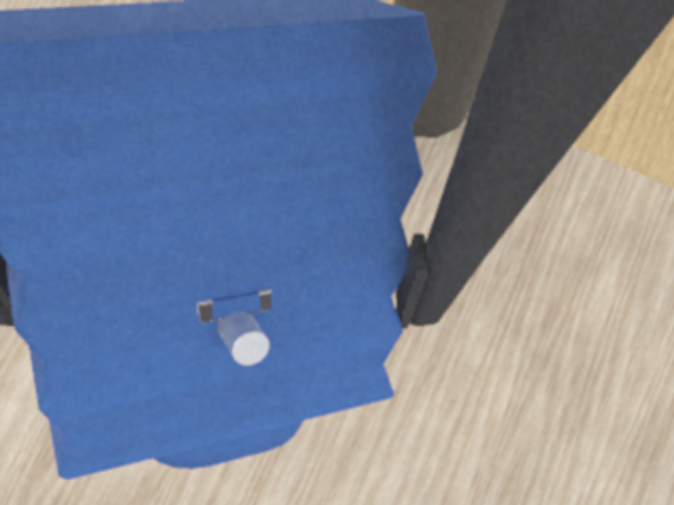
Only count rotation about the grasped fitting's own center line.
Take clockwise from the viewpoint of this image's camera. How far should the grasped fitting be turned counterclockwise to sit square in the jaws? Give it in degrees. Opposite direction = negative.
-21.3
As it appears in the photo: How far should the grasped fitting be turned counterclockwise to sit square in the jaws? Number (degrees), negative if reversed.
-21.3
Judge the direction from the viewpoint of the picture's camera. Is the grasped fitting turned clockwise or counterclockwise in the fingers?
counterclockwise
